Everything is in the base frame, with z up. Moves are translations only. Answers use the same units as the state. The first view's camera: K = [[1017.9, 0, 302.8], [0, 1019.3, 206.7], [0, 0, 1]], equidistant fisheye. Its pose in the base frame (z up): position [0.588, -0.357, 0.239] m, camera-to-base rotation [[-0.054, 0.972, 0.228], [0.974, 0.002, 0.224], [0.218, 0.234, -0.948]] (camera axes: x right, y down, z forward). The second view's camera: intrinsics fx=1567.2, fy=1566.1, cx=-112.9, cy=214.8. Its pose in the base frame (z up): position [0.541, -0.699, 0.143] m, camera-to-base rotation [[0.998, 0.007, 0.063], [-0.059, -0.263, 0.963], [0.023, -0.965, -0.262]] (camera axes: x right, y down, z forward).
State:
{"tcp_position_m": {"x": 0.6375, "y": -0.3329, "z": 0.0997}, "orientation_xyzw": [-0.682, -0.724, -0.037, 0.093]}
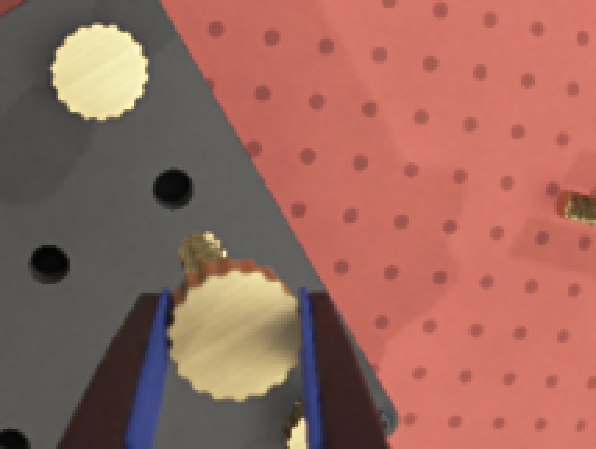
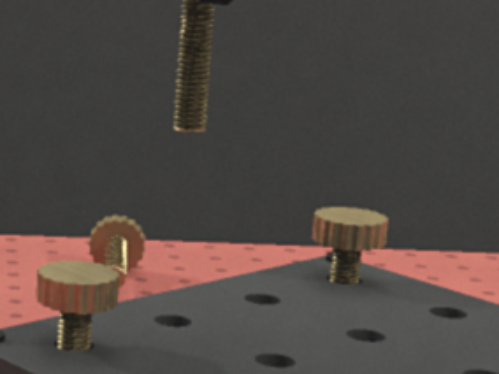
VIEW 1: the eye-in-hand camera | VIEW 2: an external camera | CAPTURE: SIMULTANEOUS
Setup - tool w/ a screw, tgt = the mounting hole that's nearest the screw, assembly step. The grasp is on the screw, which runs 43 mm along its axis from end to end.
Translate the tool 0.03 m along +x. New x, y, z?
{"x": 0.6675, "y": -0.3329, "z": 0.0997}
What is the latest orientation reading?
[-0.682, -0.724, -0.037, 0.093]
